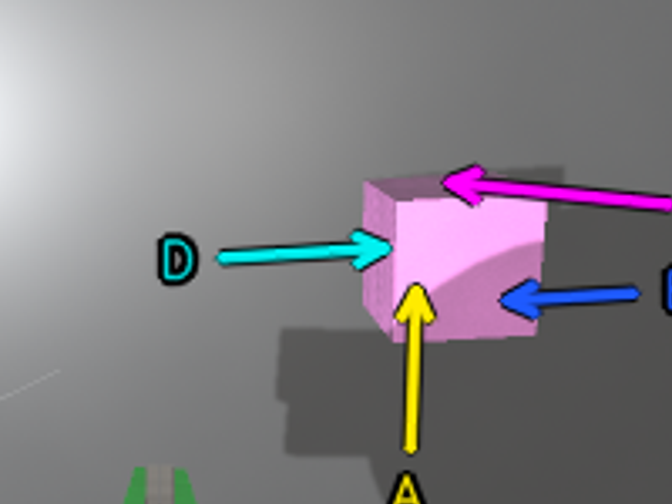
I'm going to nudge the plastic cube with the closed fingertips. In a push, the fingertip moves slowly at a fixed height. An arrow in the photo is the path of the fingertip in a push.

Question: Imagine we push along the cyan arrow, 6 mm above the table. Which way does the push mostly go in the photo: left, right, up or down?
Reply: right

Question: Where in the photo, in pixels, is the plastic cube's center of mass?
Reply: (445, 253)

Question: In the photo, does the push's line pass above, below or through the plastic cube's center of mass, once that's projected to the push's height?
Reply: Through it

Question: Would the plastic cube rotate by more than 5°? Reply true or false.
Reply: false
